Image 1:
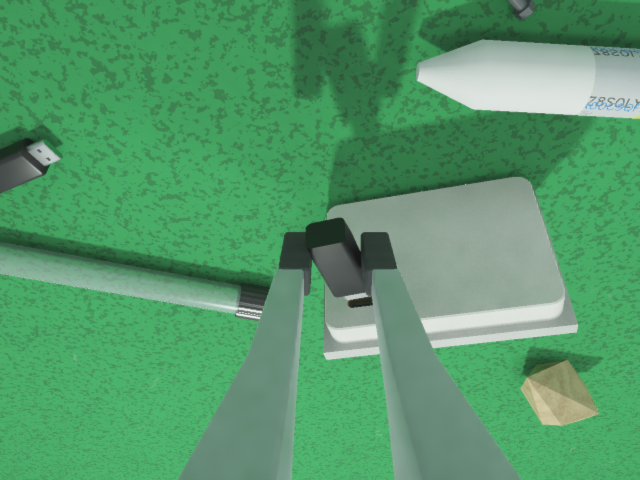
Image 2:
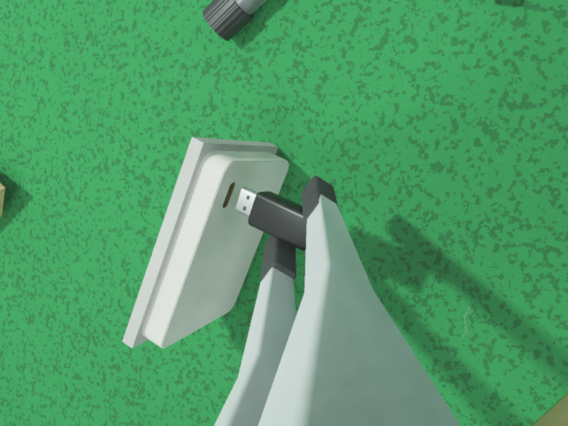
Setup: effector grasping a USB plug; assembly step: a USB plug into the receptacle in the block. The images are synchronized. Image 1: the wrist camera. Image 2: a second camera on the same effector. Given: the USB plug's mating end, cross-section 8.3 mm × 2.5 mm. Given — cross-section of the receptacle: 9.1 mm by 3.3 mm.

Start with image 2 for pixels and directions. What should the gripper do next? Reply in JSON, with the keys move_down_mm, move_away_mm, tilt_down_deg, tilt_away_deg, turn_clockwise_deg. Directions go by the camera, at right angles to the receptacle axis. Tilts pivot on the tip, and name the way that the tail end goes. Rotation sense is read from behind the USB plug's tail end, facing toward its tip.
{"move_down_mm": 0.6, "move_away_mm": 0.3, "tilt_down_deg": 2, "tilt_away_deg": 5, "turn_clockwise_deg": 1}
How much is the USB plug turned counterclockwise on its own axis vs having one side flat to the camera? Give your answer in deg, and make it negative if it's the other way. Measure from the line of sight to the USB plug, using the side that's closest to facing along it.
16
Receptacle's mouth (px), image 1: x=362, y=302
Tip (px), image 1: x=357, y=295
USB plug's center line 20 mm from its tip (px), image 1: x=338, y=258
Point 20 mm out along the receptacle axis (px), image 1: x=348, y=261
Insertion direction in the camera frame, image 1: [0.24, 0.63, 0.74]
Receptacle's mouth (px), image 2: x=228, y=195
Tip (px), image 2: x=239, y=198
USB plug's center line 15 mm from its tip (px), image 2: x=279, y=217
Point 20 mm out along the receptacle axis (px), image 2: x=282, y=223
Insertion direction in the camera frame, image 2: [-0.85, -0.43, 0.31]
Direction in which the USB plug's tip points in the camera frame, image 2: [-0.84, -0.38, 0.39]
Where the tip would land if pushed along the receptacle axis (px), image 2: x=229, y=193
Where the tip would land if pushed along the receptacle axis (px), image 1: x=360, y=302
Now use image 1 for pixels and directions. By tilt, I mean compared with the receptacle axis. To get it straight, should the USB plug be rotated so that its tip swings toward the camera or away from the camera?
Toward the camera
